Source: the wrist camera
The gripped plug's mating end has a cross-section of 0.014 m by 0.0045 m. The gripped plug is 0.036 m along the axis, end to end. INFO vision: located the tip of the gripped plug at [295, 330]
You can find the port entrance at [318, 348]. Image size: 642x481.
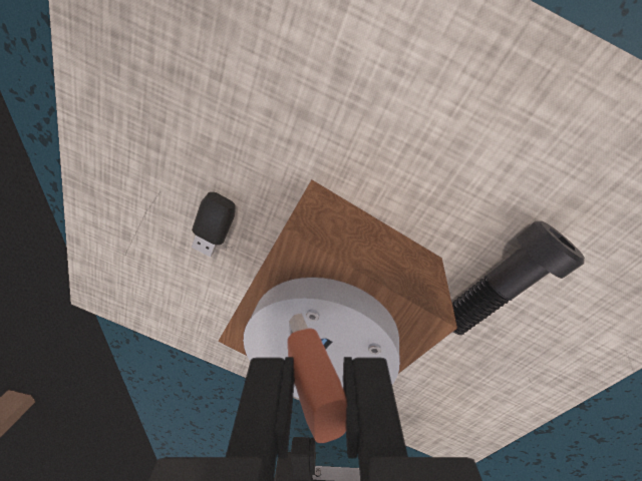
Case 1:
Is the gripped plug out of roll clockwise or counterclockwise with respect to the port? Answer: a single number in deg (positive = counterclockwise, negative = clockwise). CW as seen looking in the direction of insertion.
29

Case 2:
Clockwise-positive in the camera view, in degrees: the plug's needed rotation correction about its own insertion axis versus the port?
29°

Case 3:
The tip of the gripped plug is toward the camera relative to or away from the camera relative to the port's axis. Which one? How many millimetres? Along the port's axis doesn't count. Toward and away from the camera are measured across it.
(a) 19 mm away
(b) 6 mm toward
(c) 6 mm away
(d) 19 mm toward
d

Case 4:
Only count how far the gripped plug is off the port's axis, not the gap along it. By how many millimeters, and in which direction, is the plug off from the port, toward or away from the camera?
19 mm toward the camera

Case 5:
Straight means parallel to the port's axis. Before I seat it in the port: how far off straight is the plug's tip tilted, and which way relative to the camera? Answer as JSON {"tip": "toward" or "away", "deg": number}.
{"tip": "away", "deg": 14}

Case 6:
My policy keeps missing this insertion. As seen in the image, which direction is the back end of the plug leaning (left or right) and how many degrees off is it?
Right, 27 degrees

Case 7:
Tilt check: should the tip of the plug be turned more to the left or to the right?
right
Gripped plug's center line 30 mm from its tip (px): [324, 403]
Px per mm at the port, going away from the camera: 1.6
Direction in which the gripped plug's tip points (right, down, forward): [-0.32, -0.40, 0.86]
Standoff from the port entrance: 10 mm
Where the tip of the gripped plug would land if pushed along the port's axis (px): [302, 309]
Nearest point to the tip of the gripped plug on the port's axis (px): [313, 370]
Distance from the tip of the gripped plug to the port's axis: 21 mm
